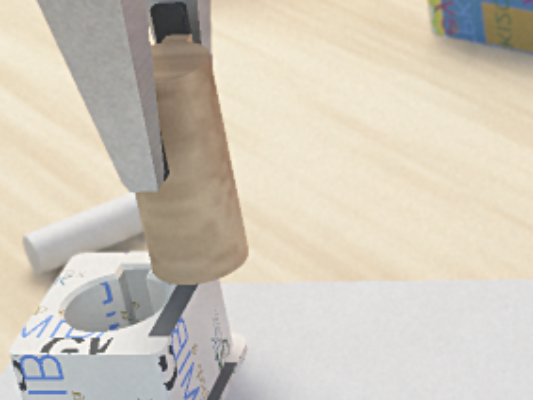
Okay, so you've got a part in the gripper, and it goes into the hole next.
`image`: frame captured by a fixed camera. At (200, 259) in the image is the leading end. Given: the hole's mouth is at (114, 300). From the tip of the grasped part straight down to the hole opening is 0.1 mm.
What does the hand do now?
Move the part 13.6 mm to the left and 6.2 mm toward the viewer. Then guide it straight in.
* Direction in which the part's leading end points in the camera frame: [0.13, 0.88, 0.46]
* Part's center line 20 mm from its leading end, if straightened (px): (175, 140)
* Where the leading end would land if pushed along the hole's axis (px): (200, 260)
